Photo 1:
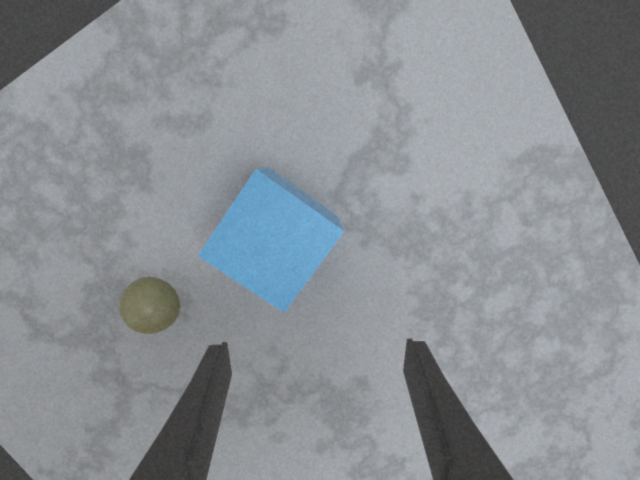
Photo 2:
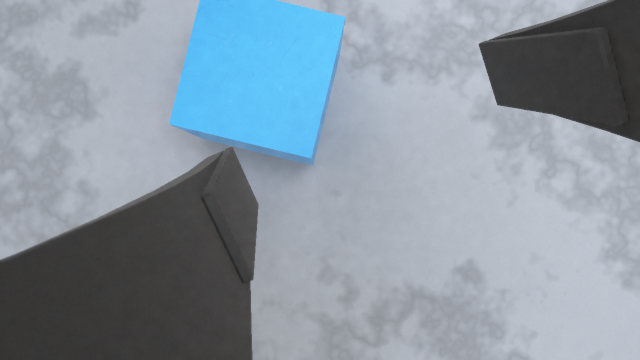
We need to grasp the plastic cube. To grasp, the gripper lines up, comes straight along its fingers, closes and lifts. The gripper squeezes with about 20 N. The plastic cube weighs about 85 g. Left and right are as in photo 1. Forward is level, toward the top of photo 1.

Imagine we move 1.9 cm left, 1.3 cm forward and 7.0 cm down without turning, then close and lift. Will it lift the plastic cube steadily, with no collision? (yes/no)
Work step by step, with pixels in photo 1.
Open fingertips: [220, 266] and [337, 265]
Their height above the table: 1.4 cm
Way in: clear.
The fingers overlap it by 3.3 cm from their tips.
They meet a corner or a slope.
That's too steep for friction to hold.
Answer: no
